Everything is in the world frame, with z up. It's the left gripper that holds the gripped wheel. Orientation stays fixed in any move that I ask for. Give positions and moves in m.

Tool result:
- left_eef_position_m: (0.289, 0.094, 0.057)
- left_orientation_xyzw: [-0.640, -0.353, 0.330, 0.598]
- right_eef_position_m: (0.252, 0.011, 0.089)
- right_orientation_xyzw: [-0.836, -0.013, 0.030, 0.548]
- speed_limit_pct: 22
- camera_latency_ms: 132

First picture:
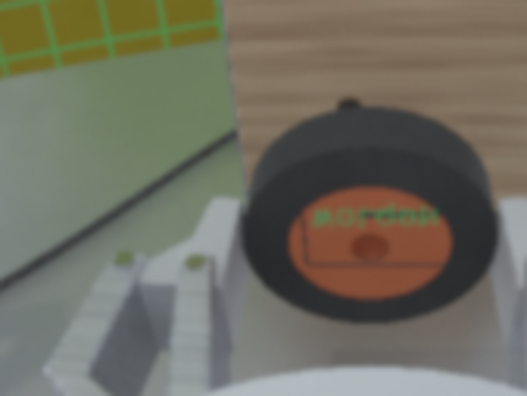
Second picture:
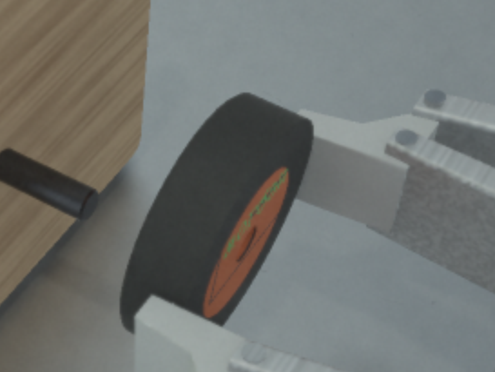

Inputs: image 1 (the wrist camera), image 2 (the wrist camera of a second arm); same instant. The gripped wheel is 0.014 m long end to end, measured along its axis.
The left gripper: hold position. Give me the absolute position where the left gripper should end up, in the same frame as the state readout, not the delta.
(0.289, 0.094, 0.057)
